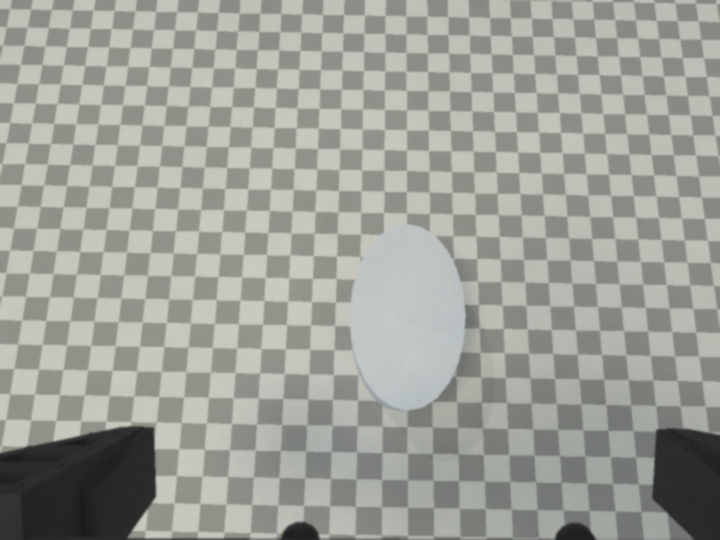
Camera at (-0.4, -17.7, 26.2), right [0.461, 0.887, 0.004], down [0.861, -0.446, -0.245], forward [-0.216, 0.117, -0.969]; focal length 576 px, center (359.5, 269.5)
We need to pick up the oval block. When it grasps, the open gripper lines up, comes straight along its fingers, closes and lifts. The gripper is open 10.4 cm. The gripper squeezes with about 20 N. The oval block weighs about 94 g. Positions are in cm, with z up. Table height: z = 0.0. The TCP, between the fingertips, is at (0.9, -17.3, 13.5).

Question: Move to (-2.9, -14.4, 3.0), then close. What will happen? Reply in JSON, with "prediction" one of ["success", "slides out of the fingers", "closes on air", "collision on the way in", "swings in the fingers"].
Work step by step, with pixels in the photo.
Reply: Open fingertips: (273, 319) and (530, 320)
Their height above the table: 3.0 cm
Way in: clear.
The fingers overlap it by 1.4 cm from their tips.
Width at the pads: 4.4 cm
Once gripped, the pads press on it head-on.
Weight: about 94 g
Center of mass: (403, 321)
The pads can hold that.
Answer: {"prediction": "success"}
